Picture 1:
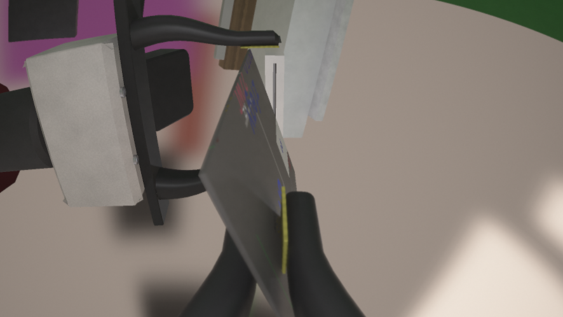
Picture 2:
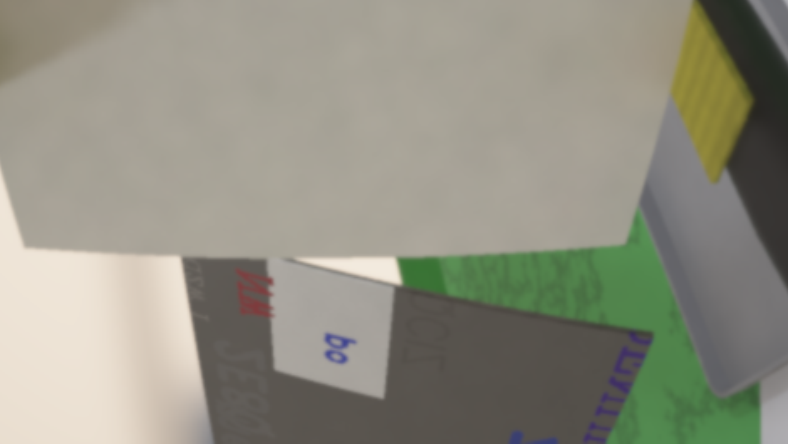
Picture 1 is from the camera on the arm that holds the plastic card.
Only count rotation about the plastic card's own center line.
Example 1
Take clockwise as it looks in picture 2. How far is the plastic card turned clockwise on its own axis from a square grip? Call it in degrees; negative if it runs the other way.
19.1
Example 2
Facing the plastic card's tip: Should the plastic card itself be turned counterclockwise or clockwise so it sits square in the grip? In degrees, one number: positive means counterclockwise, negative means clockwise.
19.1
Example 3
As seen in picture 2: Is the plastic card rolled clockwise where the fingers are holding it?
Yes
